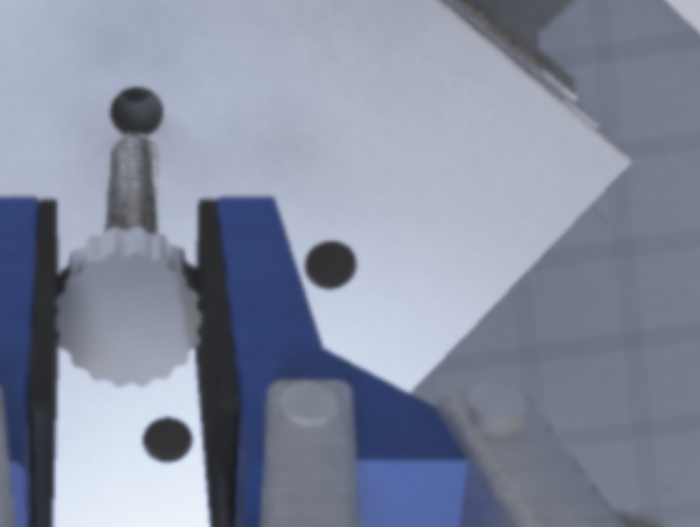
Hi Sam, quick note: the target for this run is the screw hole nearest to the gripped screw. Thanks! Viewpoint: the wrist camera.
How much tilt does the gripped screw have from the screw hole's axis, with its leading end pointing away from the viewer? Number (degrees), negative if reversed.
-1

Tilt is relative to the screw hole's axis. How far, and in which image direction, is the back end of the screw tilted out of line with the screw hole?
2° to the left

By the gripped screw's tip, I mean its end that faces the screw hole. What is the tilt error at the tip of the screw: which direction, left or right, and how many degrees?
Right, 2°
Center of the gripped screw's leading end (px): (134, 154)
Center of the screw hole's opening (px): (136, 112)
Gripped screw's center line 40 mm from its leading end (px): (128, 305)
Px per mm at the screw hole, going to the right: 7.6
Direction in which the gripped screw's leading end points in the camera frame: [0.04, -0.25, 0.97]
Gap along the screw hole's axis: 15.6 mm
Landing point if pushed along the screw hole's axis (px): (131, 112)
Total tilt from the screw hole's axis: 2°
